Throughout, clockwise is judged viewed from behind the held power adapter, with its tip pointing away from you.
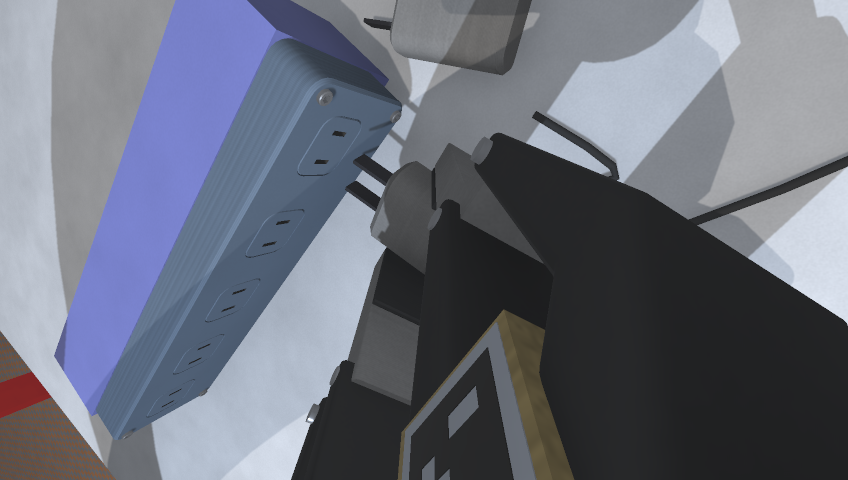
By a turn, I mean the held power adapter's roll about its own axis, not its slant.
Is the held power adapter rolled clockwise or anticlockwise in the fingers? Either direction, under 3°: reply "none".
Anticlockwise
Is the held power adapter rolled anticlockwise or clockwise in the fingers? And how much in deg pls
Anticlockwise, 20.0°
